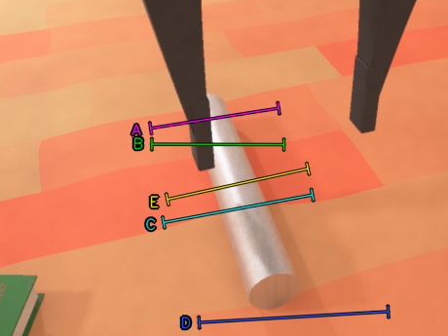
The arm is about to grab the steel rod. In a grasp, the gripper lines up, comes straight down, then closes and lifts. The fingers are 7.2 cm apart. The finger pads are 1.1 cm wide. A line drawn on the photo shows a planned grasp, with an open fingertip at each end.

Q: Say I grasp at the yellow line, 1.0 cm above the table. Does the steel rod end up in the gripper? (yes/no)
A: yes
